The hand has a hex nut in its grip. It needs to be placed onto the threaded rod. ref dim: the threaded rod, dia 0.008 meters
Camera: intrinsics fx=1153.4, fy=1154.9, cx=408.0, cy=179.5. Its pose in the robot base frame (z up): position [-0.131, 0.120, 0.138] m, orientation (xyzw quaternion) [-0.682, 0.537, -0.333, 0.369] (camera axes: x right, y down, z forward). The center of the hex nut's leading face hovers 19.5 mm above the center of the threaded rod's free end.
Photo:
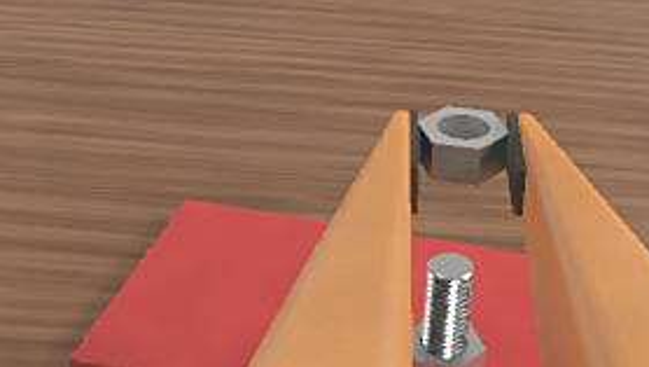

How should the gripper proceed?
It's lined up and straight, so push it straight on.
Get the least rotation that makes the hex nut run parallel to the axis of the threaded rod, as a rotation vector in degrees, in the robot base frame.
[2, 0, 0]
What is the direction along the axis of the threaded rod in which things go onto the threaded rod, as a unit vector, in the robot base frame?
[0.00, 0.00, -1.00]
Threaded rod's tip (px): [451, 265]
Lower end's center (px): [460, 164]
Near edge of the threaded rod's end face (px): [450, 278]
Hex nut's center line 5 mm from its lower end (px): [462, 136]
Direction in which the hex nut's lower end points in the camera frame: [-0.03, 0.86, 0.51]
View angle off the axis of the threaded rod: 56°
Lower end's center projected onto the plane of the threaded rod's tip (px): [451, 264]
